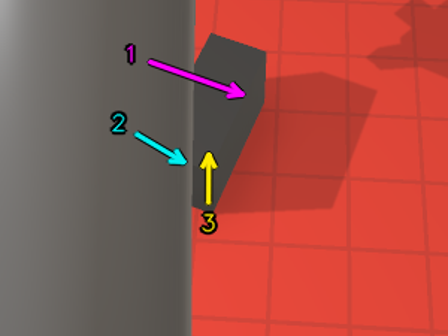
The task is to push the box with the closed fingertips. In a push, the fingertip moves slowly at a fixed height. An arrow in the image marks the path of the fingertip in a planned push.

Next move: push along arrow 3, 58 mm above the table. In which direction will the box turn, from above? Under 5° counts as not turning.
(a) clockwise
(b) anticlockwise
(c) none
c
